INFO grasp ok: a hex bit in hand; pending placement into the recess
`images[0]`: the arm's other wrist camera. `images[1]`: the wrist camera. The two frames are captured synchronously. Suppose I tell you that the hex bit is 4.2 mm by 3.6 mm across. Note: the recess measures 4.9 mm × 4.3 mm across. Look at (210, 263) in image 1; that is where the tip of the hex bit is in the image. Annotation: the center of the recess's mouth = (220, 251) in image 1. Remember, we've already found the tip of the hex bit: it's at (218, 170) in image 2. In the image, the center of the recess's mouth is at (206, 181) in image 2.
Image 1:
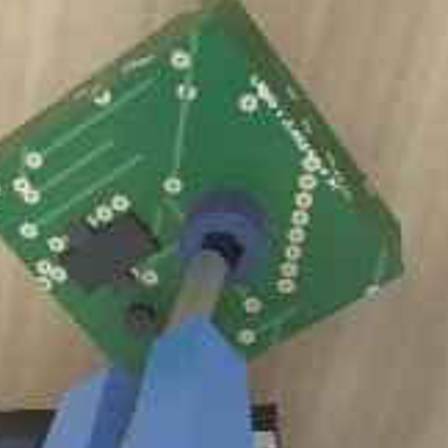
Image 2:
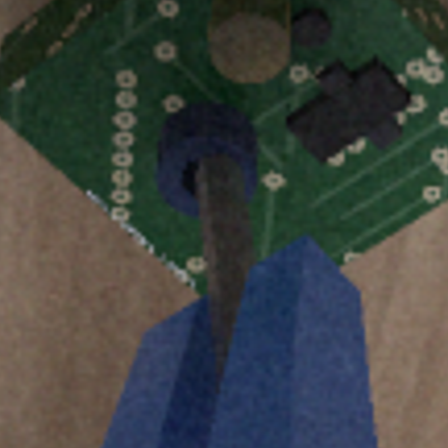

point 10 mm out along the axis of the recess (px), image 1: (211, 299)
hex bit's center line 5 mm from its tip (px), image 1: (200, 289)
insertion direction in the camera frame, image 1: [0.09, -0.51, 0.85]
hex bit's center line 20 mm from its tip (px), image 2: (235, 300)
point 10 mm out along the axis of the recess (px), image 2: (203, 250)
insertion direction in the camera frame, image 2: [-0.05, -0.61, 0.79]
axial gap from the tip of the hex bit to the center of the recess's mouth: 0.000 m
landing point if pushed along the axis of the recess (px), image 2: (218, 168)
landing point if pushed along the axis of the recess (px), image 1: (210, 262)
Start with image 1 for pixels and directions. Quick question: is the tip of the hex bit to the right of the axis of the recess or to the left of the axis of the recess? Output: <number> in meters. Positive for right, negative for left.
-0.001
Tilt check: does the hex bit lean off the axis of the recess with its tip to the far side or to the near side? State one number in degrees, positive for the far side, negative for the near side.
-5
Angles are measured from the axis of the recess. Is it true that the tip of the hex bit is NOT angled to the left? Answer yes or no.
yes
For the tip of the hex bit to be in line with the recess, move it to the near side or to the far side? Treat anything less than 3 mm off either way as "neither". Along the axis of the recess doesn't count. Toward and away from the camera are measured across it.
neither
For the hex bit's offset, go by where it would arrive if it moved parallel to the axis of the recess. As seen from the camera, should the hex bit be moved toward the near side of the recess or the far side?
near
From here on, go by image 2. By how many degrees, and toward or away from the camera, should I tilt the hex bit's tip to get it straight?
5 degrees, toward the camera.
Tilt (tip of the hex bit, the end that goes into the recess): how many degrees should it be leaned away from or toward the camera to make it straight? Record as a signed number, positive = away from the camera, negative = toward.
-5°
